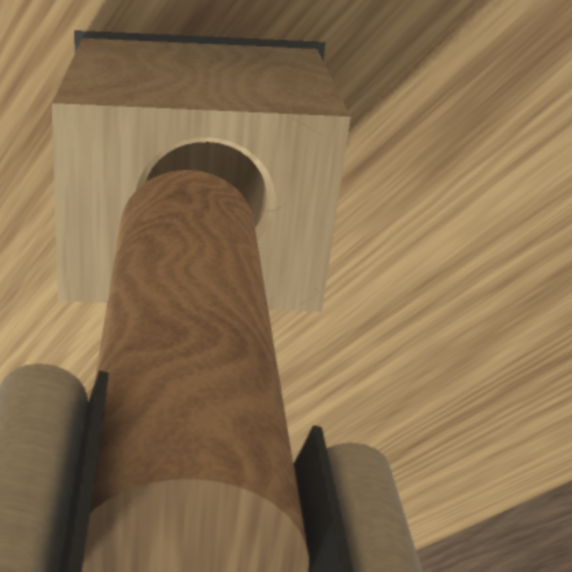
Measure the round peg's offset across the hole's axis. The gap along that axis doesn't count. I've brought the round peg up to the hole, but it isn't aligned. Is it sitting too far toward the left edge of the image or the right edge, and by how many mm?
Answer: The left edge, 4 mm
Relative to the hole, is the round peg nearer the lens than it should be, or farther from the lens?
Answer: Nearer
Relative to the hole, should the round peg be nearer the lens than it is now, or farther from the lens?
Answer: Farther
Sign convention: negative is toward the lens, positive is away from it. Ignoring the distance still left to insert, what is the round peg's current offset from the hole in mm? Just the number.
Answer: -15
